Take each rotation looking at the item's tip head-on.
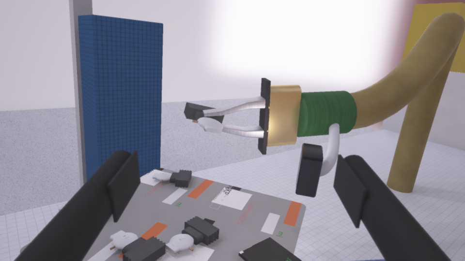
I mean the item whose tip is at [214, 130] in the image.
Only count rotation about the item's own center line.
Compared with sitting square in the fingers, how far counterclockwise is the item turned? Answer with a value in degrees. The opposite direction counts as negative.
-16
